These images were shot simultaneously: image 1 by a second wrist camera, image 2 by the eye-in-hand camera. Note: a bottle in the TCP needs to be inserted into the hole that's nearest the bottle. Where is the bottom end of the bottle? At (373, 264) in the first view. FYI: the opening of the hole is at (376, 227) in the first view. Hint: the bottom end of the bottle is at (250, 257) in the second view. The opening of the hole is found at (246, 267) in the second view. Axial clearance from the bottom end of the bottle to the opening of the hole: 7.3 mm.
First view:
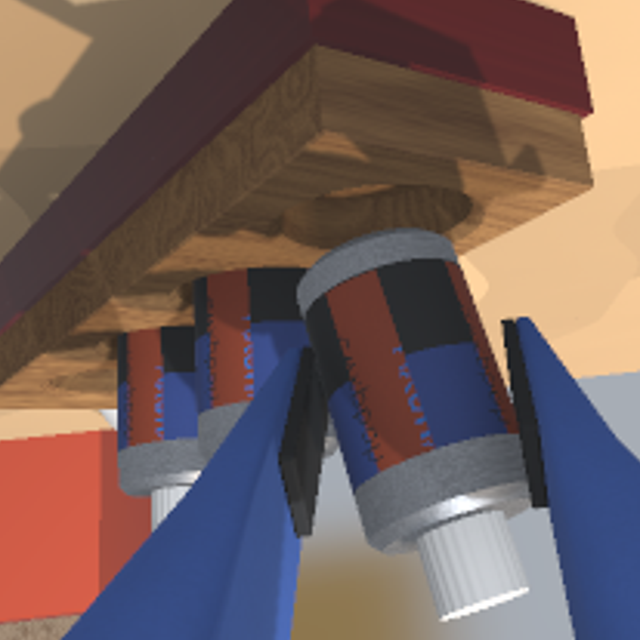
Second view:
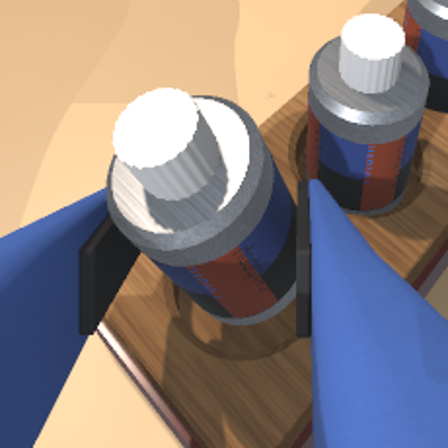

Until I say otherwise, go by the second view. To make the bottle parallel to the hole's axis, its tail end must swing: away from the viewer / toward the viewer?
away
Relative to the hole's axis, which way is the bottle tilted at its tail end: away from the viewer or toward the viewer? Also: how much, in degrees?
toward, 3°
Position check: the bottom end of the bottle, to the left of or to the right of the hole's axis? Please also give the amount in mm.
right, 1.1 mm
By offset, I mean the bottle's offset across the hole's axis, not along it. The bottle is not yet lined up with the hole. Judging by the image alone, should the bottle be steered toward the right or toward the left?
Toward the left
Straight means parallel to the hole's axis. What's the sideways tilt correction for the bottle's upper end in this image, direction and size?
Right, 12°
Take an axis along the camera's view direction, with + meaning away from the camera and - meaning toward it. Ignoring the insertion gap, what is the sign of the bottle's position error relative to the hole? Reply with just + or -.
-
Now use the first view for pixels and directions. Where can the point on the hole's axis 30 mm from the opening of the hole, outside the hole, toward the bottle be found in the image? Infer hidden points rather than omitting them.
(393, 388)
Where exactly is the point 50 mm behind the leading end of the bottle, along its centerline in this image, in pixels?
(463, 538)
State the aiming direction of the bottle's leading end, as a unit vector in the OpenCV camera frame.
[-0.30, -0.85, 0.44]
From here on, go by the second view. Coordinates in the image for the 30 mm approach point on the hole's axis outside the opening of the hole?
(239, 203)
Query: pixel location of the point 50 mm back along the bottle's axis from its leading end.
(176, 155)
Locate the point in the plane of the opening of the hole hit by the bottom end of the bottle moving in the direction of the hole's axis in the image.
(251, 271)
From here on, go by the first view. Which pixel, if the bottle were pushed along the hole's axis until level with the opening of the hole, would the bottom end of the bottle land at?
(369, 226)
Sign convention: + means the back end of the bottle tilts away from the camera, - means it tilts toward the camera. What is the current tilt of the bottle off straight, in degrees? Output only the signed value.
-6
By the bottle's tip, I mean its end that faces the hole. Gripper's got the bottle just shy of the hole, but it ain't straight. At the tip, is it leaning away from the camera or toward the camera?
Away
